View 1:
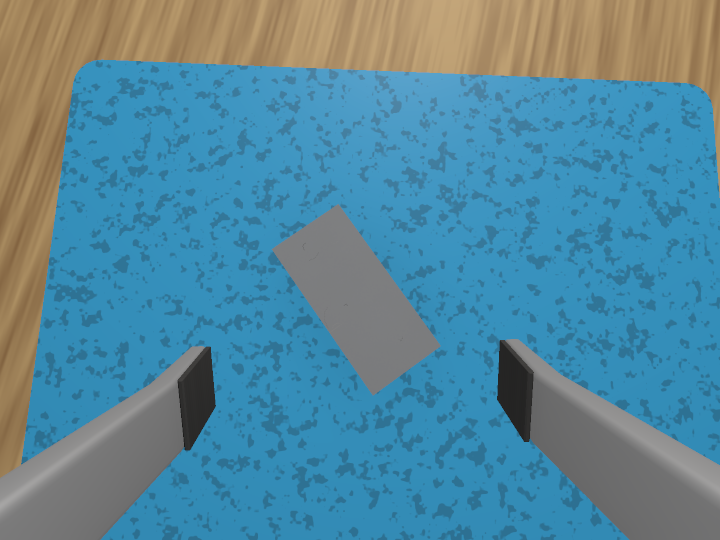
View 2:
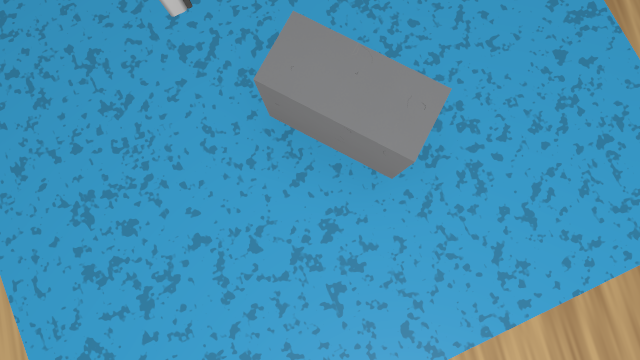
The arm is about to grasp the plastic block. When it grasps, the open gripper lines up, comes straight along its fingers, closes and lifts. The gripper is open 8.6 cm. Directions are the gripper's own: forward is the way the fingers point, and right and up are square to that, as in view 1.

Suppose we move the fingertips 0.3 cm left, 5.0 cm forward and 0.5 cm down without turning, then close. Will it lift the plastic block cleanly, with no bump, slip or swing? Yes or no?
No
